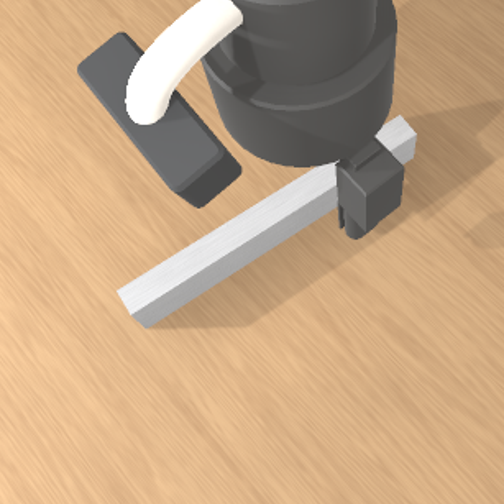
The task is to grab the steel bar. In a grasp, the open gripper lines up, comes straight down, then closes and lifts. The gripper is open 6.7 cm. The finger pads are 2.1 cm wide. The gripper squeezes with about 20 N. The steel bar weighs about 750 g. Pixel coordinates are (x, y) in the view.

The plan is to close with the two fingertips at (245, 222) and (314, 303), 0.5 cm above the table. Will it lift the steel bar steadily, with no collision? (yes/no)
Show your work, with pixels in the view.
Way in: clear.
The fingers overlap it by 2.5 cm from their tips.
Width at the pads: 1.7 cm
Once gripped, the pads press on it head-on.
Weight: about 750 g
Center of mass: (276, 219), 1.4 cm horizontally from the middle of where it's gripped
The pads can hold that.
Answer: yes
